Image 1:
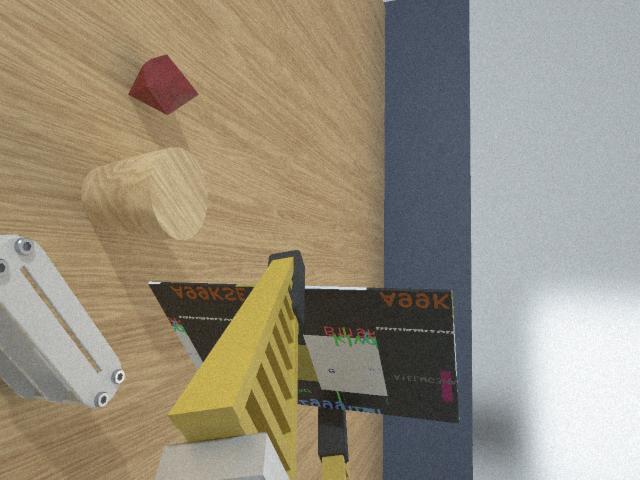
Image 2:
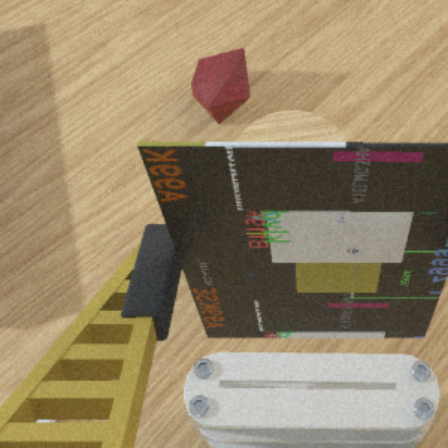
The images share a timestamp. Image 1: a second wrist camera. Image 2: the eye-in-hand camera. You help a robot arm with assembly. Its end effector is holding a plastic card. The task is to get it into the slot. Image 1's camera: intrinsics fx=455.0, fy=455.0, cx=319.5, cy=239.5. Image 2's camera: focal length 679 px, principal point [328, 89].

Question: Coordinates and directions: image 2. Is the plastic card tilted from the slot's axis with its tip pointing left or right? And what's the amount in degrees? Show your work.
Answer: Tip at [316, 336]
50 mm back along its center line: [316, 248]
If it were straight, that would be at [316, 248]
The difference has a component of 0.0 px right
At about 5.2 px/mm, that's 0.0 / 5.2 = 0.0 mm
Its tail end leans asin(0.0 / 50) = 0° that way
So: 0°
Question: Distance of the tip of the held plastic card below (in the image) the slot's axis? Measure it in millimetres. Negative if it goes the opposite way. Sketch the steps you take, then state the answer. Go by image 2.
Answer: Tip at [316, 336], slot at [308, 385]
Gap along the axis ≈ 50.8 mm
Pushed straight in, it lands at [316, 392]
Its miss has a component of 6.9 px down in the image
Scale that way ≈ 3.42 px/mm
Offset = 6.9 / 3.42 = 2.0 mm
So: 2.0
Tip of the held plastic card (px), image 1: [182, 343]
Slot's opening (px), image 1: [65, 325]
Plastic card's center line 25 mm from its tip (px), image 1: [251, 348]
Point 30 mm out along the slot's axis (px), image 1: [131, 330]
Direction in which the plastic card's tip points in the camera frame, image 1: [-0.94, 0.01, 0.33]
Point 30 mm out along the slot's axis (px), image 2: [307, 354]
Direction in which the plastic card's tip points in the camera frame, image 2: [-0.02, 0.62, 0.78]
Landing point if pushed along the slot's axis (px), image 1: [65, 334]
